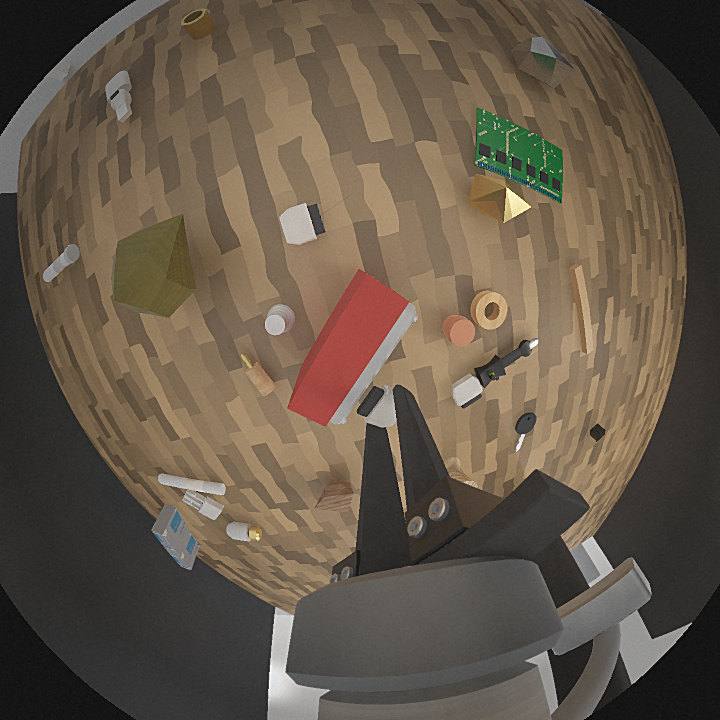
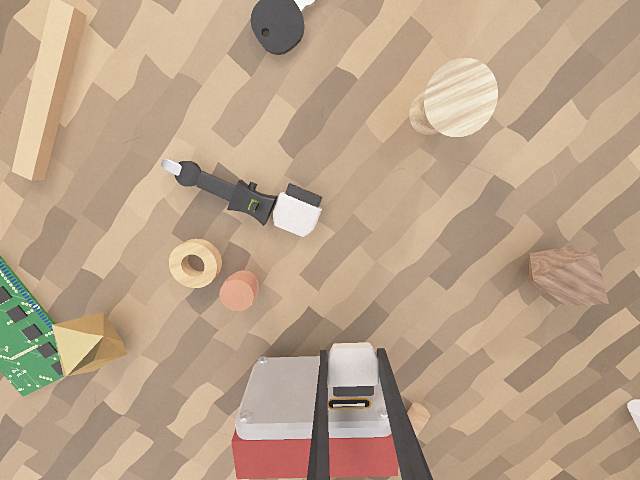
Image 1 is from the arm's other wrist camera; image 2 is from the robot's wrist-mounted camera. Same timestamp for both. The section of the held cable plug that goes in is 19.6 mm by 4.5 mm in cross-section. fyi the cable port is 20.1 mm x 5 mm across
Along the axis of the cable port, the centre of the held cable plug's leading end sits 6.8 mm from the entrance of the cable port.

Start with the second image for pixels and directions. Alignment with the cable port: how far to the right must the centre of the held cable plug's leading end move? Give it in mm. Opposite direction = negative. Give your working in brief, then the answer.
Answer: Leading end at [353, 393], cable port at [348, 403]
Gap along the axis ≈ 6.8 mm
Pushed straight in, it lands at [353, 405]
Its miss has a component of 4.6 px to the right
Scale that way ≈ 2.06 px/mm
Offset = 4.6 / 2.06 = 2.2 mm
Answer: -2.2

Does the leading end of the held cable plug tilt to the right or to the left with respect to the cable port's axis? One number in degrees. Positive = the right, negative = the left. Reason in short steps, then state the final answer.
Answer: Leading end at [353, 393]
20 mm back along its center line: [352, 353]
If it were straight, that would be at [352, 357]
The difference has a component of 0.6 px to the left
At about 2.14 px/mm, that's 0.6 / 2.14 = 0.3 mm
Its back end leans asin(0.3 / 20) = 1° that way, so its leading end points to the right
Answer: 1

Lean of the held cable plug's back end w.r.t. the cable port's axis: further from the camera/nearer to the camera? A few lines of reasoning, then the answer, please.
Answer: Leading end at [353, 393]
20 mm back along its center line: [352, 353]
If it were straight, that would be at [352, 357]
The difference has a component of 4.2 px further from the camera
At about 1.32 px/mm, that's 4.2 / 1.32 = 3.2 mm
Its back end leans asin(3.2 / 20) = 9° that way, so its leading end points nearer to the camera
Answer: Further
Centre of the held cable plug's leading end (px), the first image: [365, 400]
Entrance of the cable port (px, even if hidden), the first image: [357, 390]
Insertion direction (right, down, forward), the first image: [-0.85, -0.47, -0.25]
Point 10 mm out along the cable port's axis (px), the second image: [348, 386]
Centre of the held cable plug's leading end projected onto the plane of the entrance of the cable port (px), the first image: [355, 394]

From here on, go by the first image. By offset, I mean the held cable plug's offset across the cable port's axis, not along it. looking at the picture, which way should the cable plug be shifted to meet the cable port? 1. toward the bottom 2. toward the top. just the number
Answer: 2

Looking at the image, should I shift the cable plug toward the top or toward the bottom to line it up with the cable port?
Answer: Shift it toward the top of the image.
